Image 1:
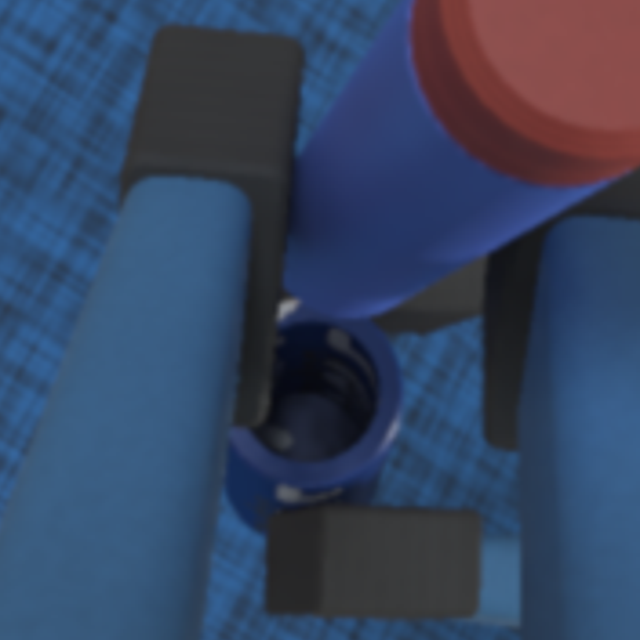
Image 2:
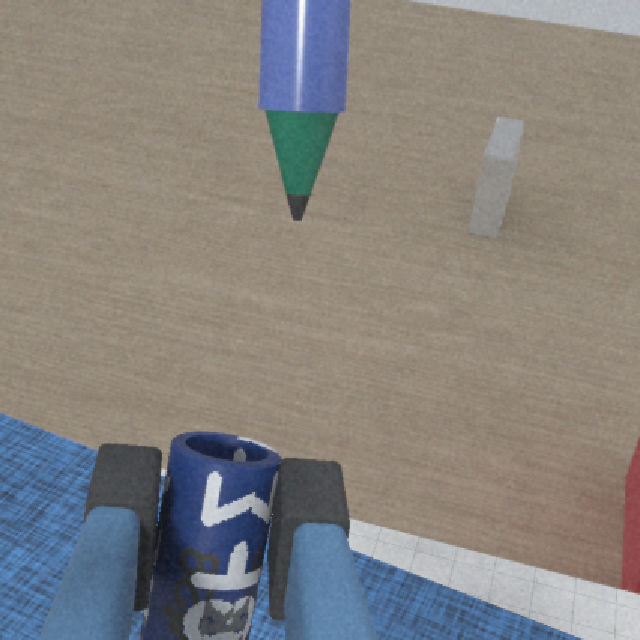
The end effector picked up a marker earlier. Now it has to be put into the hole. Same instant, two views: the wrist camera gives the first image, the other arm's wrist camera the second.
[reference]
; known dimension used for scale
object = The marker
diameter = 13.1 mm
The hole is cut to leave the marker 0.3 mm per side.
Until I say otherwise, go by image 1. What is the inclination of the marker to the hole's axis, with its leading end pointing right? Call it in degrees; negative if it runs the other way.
-4
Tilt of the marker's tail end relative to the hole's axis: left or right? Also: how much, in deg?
right, 4°
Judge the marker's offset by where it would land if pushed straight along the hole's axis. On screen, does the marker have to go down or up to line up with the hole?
Down
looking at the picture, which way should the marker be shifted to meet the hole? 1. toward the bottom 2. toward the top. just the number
1
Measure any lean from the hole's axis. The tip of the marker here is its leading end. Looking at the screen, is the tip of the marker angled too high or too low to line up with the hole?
Too high
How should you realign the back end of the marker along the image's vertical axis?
Tilt it up
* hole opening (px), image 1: (309,391)
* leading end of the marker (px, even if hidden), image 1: (329,251)
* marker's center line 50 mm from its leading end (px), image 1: (404,180)
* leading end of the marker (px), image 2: (297,220)
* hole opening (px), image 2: (227,447)
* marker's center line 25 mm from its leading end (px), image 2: (304,51)
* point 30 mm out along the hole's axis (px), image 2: (258,264)
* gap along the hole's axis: 38 mm
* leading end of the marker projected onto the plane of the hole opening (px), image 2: (255,453)
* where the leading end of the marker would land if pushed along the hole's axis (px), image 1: (318,342)
